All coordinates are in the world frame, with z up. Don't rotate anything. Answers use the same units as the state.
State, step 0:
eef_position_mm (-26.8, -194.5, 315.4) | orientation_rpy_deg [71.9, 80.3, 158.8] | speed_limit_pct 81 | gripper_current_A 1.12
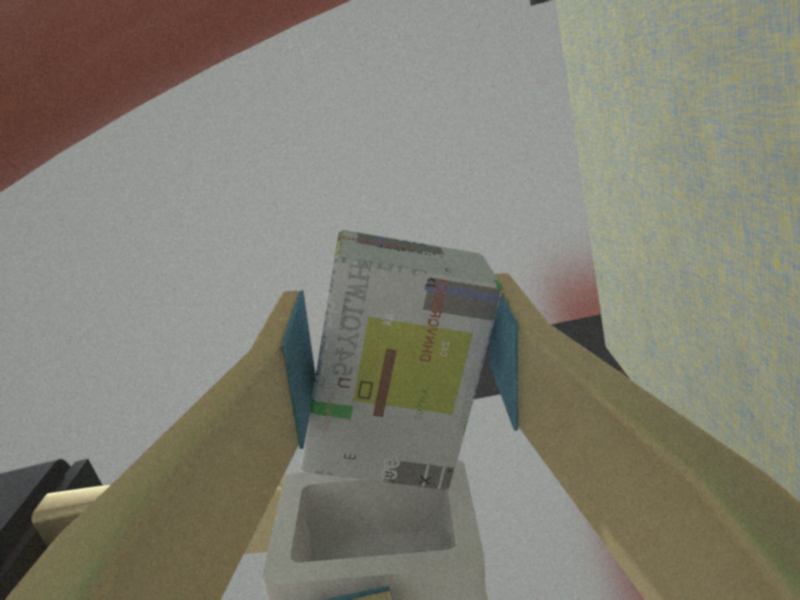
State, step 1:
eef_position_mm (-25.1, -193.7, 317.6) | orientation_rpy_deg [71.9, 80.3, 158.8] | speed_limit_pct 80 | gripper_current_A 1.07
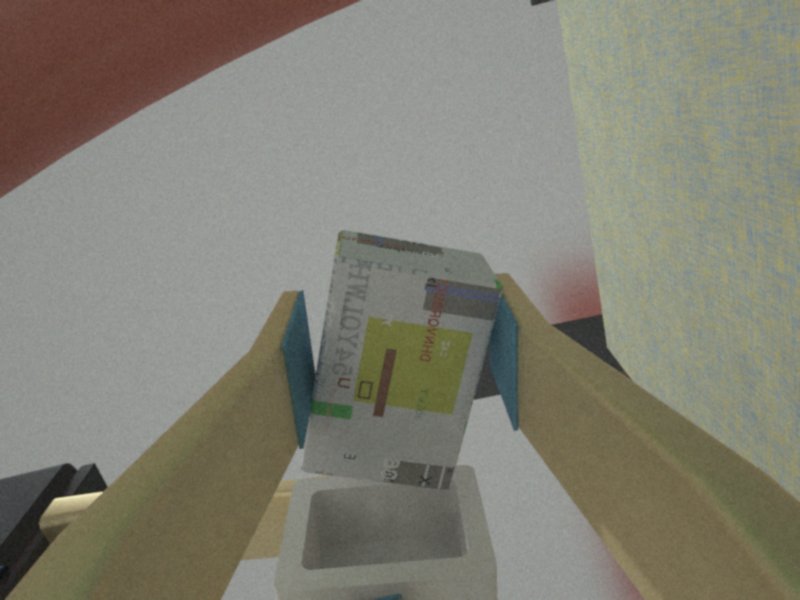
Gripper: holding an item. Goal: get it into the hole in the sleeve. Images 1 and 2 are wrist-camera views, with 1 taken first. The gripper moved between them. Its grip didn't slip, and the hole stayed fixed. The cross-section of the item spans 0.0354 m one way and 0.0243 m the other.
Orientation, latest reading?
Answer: [71.9, 80.3, 158.8]

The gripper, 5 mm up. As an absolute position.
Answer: (-25.1, -193.7, 322.6)

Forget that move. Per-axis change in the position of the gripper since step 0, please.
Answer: (1.7, 0.8, 2.2)

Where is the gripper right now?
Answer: (-25.1, -193.7, 317.6)
